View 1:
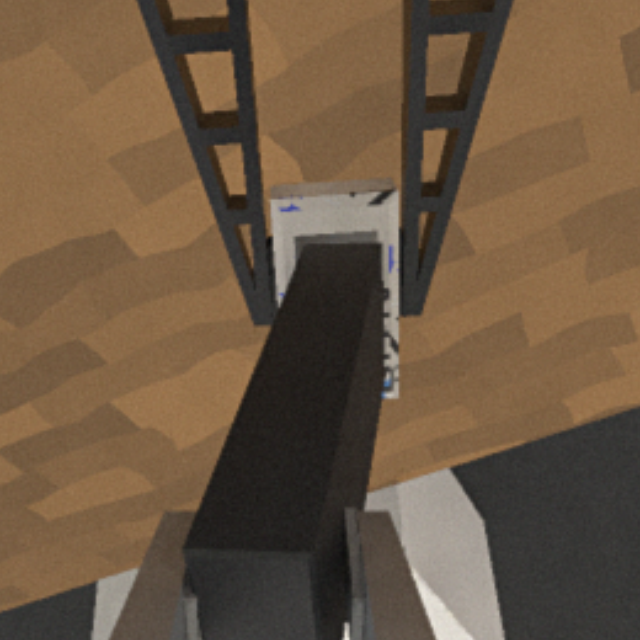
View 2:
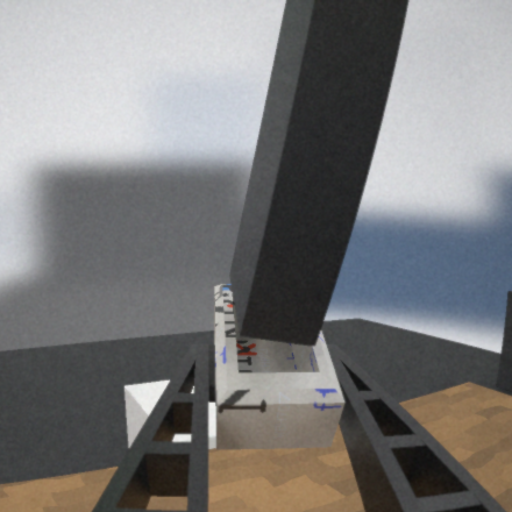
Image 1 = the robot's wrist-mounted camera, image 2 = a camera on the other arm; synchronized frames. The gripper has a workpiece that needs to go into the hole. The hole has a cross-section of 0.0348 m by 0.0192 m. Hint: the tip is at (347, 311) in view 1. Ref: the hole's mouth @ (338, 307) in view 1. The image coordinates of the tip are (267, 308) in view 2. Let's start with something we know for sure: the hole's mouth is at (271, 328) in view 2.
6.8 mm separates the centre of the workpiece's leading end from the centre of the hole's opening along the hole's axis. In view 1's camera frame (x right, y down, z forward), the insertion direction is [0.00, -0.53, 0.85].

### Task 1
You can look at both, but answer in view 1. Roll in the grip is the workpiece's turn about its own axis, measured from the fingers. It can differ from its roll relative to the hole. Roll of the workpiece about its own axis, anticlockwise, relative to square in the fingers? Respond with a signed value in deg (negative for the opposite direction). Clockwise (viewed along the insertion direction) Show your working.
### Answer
Across its tip, its midline runs from (313, 312) to (381, 311)
Square in the fingers, that would run from (313, 309) to (381, 314)
So it's rolled about 5° anticlockwise
Answer: 5
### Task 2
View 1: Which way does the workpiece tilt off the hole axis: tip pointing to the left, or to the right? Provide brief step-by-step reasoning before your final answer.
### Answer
Tip at (347, 311)
50 mm back along its center line: (317, 425)
If it were straight, that would be at (361, 397)
The difference has a component of 48.8 px to the left
At about 5.38 px/mm, that's 48.8 / 5.38 = 9.1 mm
Its tail end leans asin(9.1 / 50) = 10° that way, so its tip points to the right
Answer: Right
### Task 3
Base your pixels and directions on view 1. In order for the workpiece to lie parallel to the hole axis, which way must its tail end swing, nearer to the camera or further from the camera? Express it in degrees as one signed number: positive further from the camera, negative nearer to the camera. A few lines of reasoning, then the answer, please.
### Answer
Tip at (347, 311)
50 mm back along its center line: (317, 425)
If it were straight, that would be at (361, 397)
The difference has a component of 22.6 px further from the camera
At about 4.93 px/mm, that's 22.6 / 4.93 = 4.6 mm
Its tail end leans asin(4.6 / 50) = 5° that way, so its tip points nearer to the camera
Answer: -5
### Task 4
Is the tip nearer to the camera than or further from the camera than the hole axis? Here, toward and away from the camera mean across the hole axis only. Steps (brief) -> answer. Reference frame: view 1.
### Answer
View 1: tip at (347, 311), hole at (338, 307)
View 2: tip at (267, 308), hole at (271, 328)
Let g be the gap along the axis, d the offset away from view 1's camera, and s the offset to the right in view 1
s ≈ 1.9 mm
In view 1 it looks 1.2 mm out along the axis: 0.31 g + 0.95 d - 0.01 s = 1.2
In view 2 it looks 4.7 mm out along the axis: 0.81 g + 0.56 d - 0.17 s = 4.7
Solving: g = 6.9 mm, d = -1.0 mm
Answer: Nearer
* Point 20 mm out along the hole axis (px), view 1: (342, 336)
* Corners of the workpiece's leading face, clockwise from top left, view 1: (307, 246), (379, 244), (383, 372), (318, 372)
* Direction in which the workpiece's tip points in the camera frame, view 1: [0.16, -0.63, 0.76]
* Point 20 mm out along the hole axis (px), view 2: (278, 260)
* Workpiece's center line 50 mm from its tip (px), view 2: (316, 108)
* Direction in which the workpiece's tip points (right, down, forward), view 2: [-0.17, 0.83, 0.53]
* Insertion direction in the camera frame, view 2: [0.00, 0.78, 0.63]
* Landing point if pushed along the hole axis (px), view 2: (265, 330)
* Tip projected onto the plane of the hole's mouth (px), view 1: (345, 302)
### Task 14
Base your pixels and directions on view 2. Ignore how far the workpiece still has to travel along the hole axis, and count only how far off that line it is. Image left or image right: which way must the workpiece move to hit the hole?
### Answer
Image right
